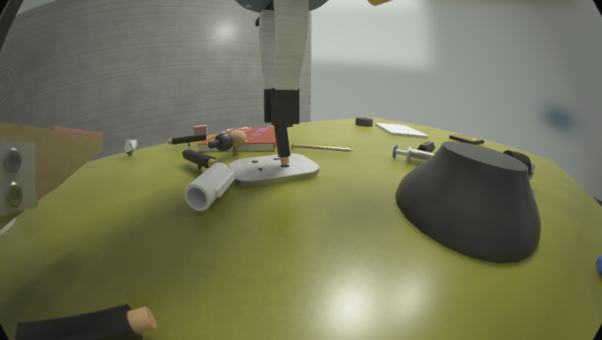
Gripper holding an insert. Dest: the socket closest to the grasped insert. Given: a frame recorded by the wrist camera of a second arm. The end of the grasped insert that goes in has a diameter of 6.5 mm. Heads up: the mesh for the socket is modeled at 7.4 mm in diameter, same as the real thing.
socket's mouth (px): (285, 165)
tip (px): (285, 163)
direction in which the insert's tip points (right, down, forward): [0.12, 0.97, 0.20]
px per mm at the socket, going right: 1.4
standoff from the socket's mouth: 1.3 mm
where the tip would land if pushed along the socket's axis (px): (285, 165)
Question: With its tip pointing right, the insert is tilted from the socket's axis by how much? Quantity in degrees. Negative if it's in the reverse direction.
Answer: +7
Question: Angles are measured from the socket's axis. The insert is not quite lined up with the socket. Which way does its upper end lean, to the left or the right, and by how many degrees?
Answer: To the left, 7°
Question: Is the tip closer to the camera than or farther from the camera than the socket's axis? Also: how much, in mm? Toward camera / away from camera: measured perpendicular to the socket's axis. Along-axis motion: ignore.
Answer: Hard to tell from this view: somewhere between 5.0 mm closer and 6.0 mm farther. I'd look again from closer, or from another side.
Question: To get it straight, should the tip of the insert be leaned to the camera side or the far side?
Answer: Lean it 9° to the far side.
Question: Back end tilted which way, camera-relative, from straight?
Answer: Away from the camera.
